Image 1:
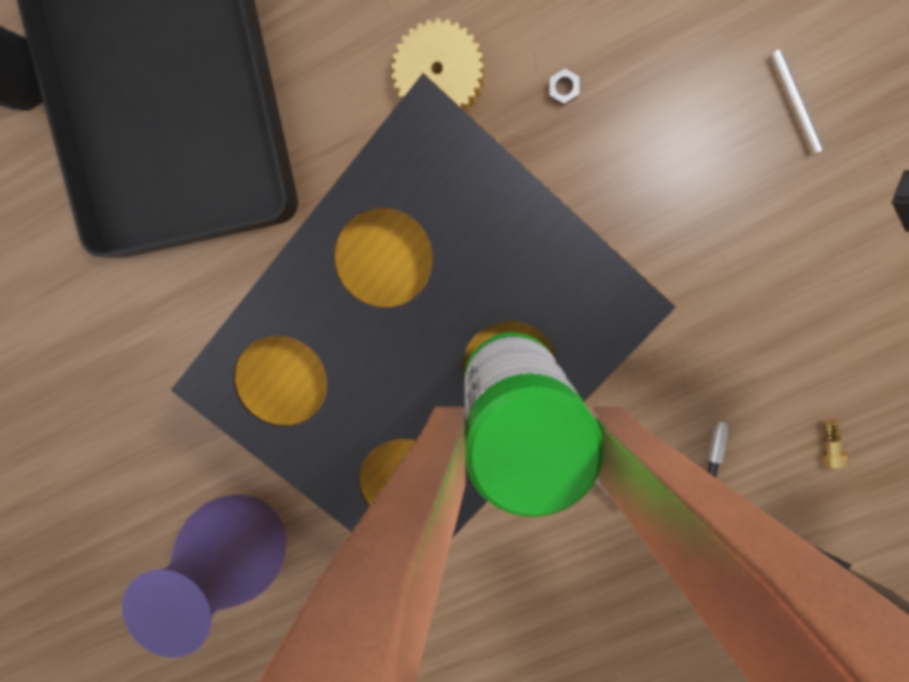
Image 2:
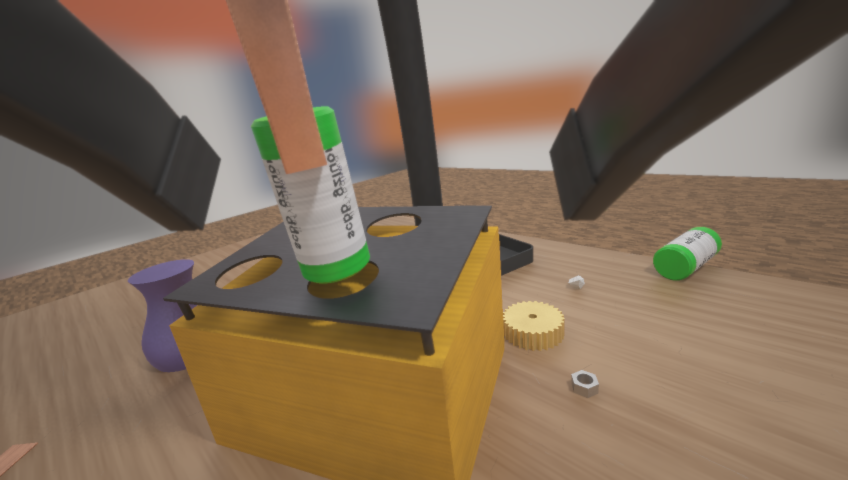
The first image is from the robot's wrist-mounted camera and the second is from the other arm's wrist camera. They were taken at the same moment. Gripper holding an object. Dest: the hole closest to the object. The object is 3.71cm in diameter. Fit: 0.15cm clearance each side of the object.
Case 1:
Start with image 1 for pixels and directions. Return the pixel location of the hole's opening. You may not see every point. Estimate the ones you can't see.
x=509, y=368
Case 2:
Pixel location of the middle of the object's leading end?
x=510, y=376
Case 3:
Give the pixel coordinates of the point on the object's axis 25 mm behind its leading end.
x=516, y=394
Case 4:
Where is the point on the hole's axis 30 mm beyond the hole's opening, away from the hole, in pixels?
x=516, y=388
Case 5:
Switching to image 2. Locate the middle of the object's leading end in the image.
x=337, y=266
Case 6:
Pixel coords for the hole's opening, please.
x=343, y=277
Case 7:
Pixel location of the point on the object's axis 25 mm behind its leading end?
x=325, y=225
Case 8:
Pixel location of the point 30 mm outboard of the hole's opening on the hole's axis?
x=329, y=228
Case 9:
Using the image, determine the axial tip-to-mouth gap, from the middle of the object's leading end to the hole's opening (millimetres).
7
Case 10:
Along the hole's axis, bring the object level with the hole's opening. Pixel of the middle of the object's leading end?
x=340, y=277
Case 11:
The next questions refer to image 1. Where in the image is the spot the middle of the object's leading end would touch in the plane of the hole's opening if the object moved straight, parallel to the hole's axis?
x=509, y=371
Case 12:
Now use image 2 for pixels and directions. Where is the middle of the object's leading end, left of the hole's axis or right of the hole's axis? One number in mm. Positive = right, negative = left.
-2
